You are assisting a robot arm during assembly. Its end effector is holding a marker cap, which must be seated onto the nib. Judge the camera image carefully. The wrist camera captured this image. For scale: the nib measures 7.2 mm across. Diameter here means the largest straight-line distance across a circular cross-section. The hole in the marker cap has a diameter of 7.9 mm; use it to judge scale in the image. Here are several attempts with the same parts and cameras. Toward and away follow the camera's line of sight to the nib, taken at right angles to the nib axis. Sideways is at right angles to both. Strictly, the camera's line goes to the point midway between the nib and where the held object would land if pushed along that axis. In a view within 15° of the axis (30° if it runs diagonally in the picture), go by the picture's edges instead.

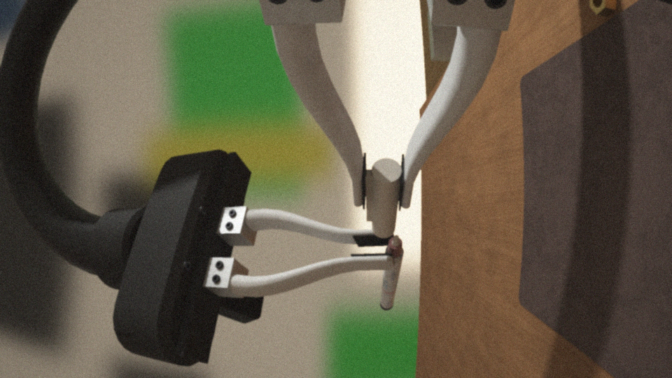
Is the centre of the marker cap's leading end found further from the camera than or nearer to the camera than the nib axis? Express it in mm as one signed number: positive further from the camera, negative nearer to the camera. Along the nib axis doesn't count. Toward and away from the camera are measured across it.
2.7

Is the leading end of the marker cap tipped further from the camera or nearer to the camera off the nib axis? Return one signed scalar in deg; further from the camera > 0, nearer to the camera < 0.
0

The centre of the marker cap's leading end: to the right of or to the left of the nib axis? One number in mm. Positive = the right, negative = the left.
-6.3

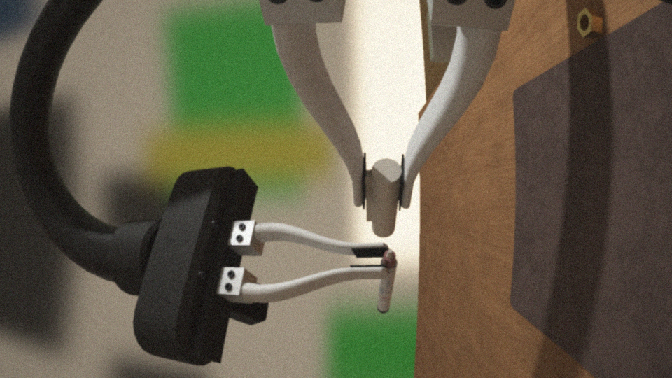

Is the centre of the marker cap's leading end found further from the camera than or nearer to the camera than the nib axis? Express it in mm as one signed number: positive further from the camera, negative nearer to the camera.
0.0

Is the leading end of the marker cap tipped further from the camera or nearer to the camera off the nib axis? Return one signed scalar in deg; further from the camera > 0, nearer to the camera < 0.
0

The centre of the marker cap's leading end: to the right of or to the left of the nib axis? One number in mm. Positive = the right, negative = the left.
-4.4

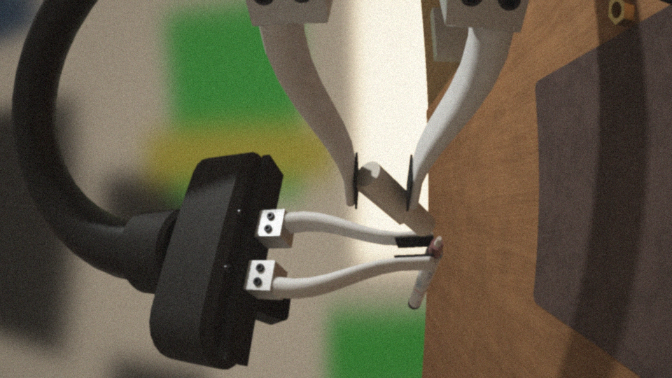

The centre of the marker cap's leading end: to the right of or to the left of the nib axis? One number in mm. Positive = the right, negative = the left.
-8.2

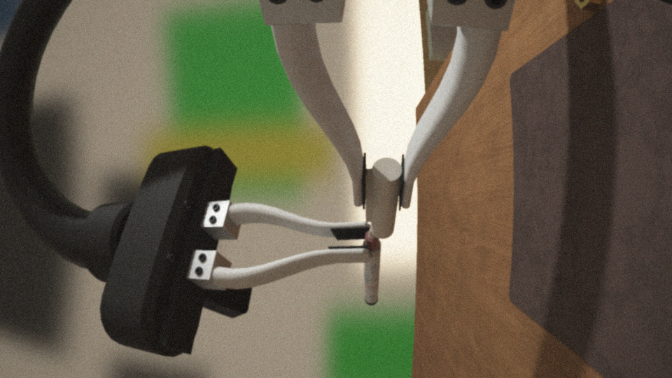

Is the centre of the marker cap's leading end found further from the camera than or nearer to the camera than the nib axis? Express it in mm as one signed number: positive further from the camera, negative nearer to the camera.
-0.8

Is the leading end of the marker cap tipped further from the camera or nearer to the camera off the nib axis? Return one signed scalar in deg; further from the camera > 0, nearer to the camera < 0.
-1

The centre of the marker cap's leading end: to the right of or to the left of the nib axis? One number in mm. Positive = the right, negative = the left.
4.7

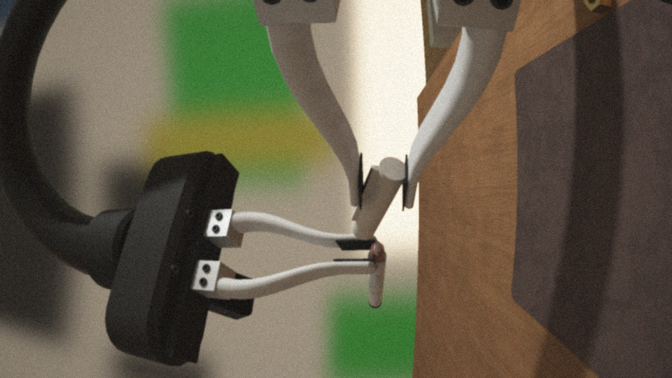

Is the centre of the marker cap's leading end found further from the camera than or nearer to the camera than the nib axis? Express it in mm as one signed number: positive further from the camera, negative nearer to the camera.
4.5

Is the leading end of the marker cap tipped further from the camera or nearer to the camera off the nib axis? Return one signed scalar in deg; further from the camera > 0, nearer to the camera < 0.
-6

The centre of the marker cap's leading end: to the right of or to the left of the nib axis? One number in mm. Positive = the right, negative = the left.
-6.6
